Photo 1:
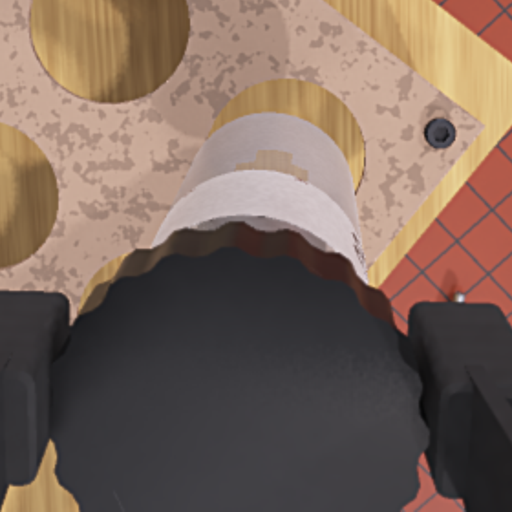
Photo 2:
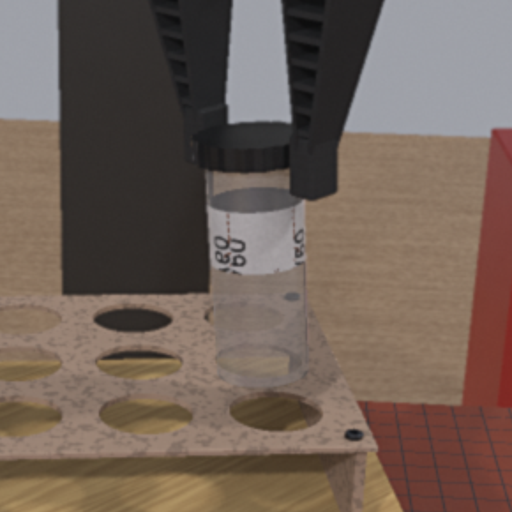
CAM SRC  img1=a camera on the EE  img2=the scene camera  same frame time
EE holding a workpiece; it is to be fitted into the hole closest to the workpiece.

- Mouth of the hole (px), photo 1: (285, 158)
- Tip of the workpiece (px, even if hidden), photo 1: (270, 192)
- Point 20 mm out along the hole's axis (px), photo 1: (291, 187)
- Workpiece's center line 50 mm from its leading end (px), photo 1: (247, 338)
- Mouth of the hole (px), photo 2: (275, 411)
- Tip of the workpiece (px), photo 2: (263, 372)
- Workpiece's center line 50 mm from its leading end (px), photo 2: (255, 198)
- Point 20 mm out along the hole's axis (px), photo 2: (279, 345)
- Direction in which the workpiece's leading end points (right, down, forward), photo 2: [0.06, 0.93, 0.37]
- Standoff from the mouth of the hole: 11.5 mm
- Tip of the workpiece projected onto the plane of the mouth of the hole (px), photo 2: (261, 410)
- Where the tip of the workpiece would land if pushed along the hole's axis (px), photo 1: (268, 175)
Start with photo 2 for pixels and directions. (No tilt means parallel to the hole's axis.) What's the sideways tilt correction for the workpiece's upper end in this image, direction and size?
Right, 5°
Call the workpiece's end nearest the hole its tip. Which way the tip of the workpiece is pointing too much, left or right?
It points too much to the right.
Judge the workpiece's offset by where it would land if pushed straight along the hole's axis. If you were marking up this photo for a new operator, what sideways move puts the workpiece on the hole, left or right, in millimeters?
Right, 4.0 mm
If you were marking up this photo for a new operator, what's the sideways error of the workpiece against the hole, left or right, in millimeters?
Left, 4.0 mm
